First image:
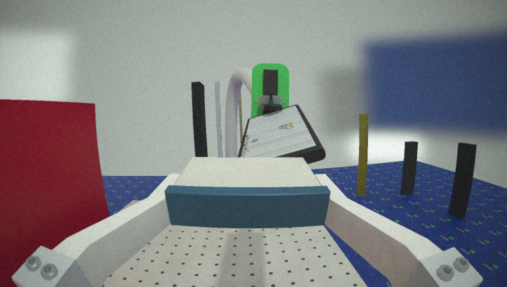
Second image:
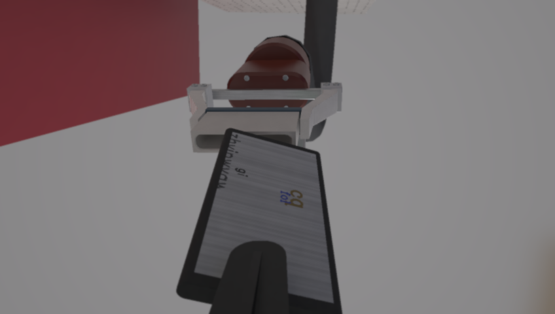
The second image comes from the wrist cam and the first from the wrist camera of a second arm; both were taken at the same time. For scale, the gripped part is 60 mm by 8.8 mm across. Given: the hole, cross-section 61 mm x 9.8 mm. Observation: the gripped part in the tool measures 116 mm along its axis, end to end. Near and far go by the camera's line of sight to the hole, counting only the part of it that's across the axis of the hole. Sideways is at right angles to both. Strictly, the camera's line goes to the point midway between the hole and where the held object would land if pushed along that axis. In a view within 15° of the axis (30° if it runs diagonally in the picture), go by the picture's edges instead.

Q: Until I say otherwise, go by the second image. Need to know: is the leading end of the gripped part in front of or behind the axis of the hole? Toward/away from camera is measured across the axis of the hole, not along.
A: In front

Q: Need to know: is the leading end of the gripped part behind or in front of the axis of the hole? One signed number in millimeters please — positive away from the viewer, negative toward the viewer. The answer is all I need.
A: -7.2

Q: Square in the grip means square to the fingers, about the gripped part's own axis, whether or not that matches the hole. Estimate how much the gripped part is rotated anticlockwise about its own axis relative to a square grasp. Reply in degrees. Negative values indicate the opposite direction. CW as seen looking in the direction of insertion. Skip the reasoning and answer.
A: -19

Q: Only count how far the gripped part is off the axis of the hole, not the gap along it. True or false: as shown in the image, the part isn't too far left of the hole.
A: True

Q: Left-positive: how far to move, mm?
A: 17.8 mm

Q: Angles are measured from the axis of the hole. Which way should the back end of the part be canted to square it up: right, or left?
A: It should be canted left.

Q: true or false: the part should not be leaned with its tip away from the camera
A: false

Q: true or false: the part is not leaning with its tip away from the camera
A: true

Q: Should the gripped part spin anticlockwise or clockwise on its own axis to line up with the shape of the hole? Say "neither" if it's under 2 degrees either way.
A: Anticlockwise
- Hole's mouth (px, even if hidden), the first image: [247, 169]
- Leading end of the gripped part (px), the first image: [278, 166]
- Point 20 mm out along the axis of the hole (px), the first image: [247, 157]
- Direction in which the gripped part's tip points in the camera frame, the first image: [-0.08, 0.39, -0.92]
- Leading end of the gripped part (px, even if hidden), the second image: [272, 145]
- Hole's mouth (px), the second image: [243, 142]
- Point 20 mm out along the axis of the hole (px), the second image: [236, 155]
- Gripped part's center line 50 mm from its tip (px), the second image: [269, 194]
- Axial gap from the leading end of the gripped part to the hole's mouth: 3.5 mm
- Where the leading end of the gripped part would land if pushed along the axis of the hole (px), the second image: [273, 143]
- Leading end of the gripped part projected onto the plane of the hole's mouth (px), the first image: [279, 168]
